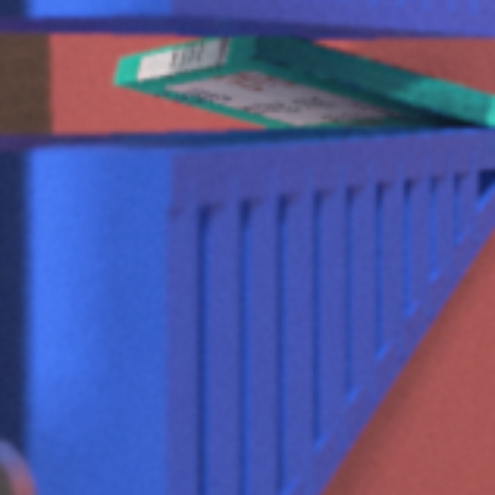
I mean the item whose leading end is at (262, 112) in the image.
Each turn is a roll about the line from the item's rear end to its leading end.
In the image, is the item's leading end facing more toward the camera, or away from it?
Away
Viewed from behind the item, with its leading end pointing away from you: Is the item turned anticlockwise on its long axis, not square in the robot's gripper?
No
